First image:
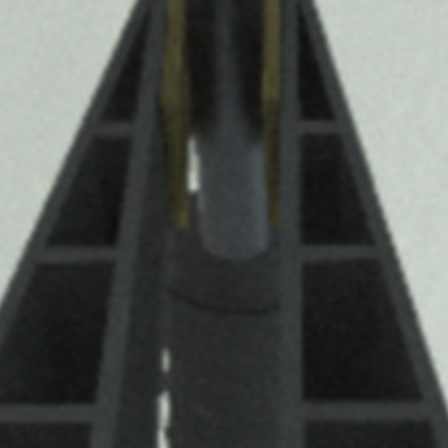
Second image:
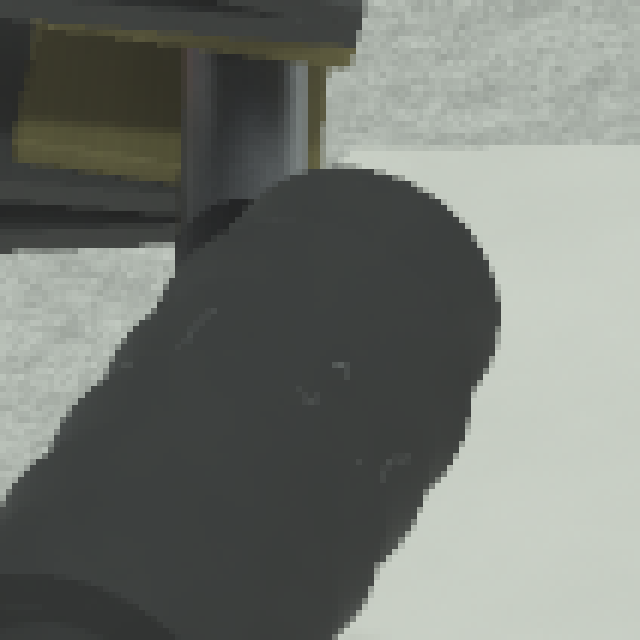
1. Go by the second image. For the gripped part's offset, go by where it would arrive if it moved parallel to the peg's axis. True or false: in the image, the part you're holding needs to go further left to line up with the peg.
True
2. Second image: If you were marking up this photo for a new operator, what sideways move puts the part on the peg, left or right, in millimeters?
Left, 7.1 mm
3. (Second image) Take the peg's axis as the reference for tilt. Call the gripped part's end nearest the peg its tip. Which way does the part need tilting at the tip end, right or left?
Left
